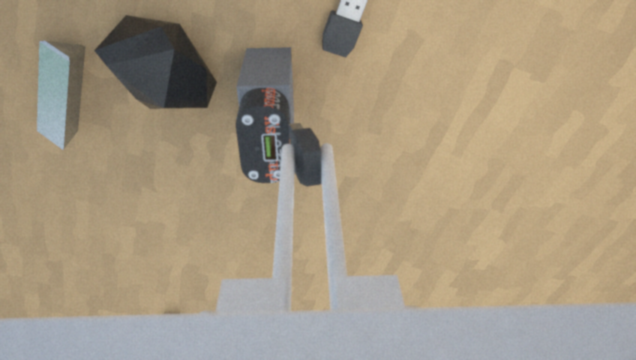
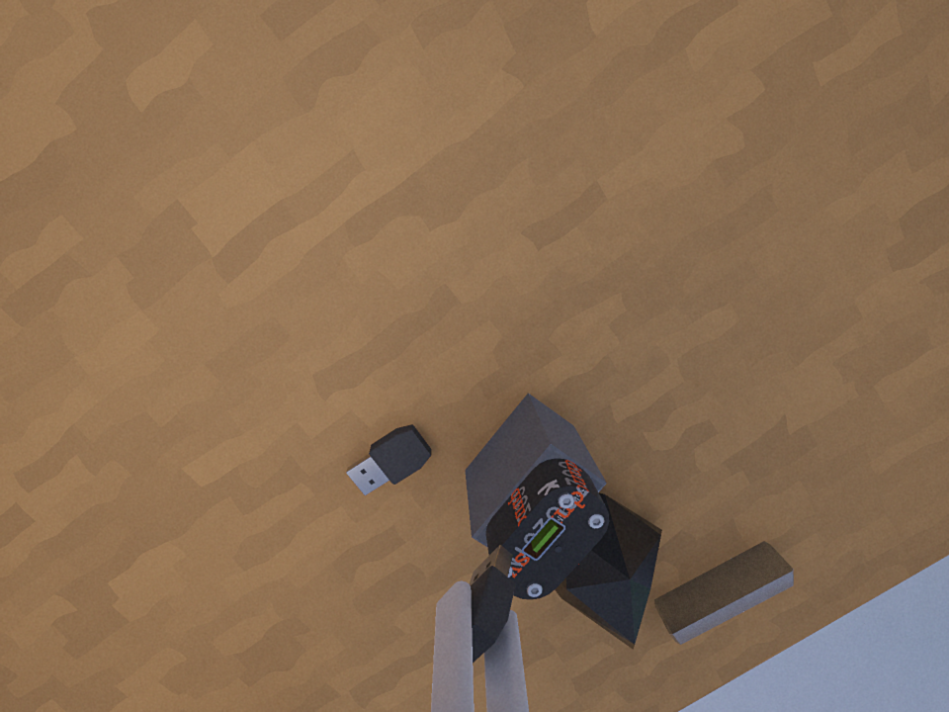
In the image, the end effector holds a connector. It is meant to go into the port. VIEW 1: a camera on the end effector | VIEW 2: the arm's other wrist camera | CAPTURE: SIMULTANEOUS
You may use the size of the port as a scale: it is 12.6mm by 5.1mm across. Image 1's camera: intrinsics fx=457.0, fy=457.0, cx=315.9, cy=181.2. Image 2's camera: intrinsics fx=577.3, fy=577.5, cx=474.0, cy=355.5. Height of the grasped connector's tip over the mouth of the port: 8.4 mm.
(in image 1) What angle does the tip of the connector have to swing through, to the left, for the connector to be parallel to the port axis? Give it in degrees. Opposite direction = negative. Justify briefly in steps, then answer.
Tip at [295, 137]
30 mm back along its center line: [312, 168]
If it were straight, that would be at [294, 182]
The difference has a component of 17.0 px to the right
At about 2.92 px/mm, that's 17.0 / 2.92 = 5.8 mm
Its tail end leans asin(5.8 / 30) = 11° that way, so its tip points to the left
Final answer: -11

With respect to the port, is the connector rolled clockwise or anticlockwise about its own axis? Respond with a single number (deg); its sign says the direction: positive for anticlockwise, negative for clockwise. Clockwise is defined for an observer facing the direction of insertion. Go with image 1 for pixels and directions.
0

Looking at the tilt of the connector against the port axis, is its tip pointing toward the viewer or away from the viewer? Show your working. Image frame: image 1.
Tip at [295, 137]
30 mm back along its center line: [312, 168]
If it were straight, that would be at [294, 182]
The difference has a component of 13.1 px toward the viewer
At about 2.37 px/mm, that's 13.1 / 2.37 = 5.5 mm
Its tail end leans asin(5.5 / 30) = 11° that way, so its tip points away from the viewer
Final answer: Away

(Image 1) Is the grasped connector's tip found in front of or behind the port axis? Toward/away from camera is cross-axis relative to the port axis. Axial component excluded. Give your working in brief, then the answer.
Image 1: tip at [295, 137], port at [269, 147]
Image 2: tip at [493, 563], port at [543, 539]
Let g be the gap along the axis, d the offset away from image 1's camera, and s the offset to the right in image 1
s ≈ 10.1 mm
In image 1 it looks -5.2 mm out along the axis: 0.54 g + 0.84 d - 0.04 s = -5.2
In image 2 it looks 2.2 mm out along the axis: 0.58 g - 0.41 d - 0.71 s = 2.2
Solving: g = 8.3 mm, d = -11.1 mm
Final answer: In front

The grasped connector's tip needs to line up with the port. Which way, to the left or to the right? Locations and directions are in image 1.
Left

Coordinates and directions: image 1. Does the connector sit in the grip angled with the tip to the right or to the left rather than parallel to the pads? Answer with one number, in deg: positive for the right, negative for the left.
-12
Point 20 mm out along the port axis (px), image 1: [267, 175]
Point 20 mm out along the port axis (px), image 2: [557, 586]
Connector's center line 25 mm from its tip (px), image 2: [473, 631]
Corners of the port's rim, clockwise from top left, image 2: [550, 518], [564, 527], [536, 559], [522, 550]
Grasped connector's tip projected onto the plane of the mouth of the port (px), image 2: [490, 544]
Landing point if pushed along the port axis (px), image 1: [295, 126]
